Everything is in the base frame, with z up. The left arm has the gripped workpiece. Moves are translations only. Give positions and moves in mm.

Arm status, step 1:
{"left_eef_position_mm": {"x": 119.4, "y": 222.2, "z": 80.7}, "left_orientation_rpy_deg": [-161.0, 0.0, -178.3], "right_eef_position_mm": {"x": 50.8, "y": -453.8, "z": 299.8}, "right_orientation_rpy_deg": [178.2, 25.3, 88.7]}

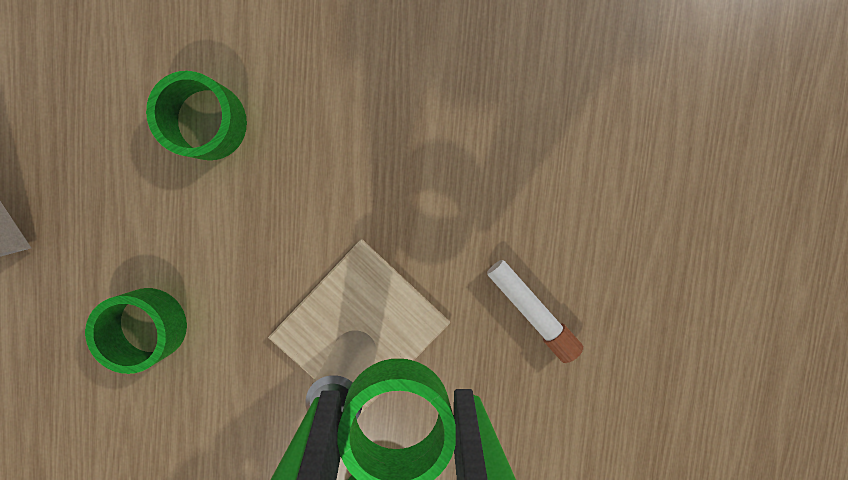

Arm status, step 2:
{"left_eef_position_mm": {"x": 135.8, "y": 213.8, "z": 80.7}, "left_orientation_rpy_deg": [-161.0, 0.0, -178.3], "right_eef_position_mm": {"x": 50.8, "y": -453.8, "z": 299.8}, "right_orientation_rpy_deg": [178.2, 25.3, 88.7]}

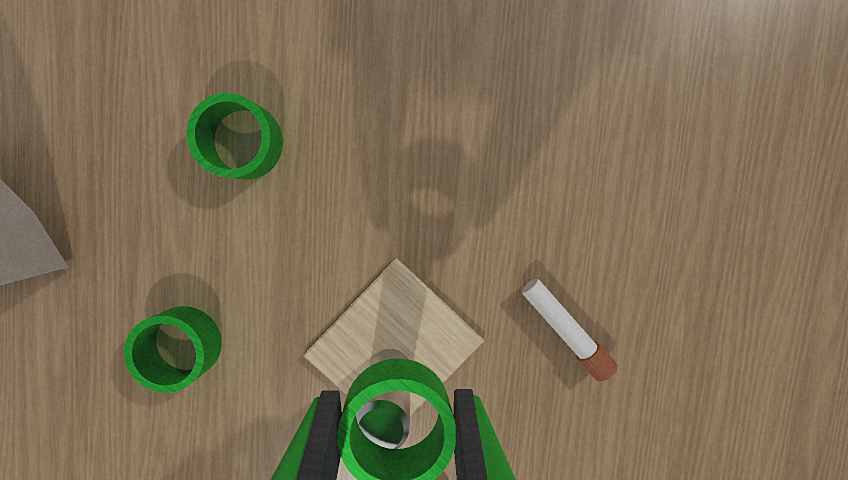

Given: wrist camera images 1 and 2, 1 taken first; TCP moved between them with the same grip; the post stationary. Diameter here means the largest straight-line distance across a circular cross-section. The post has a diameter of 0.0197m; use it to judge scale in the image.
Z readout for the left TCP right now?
80.7
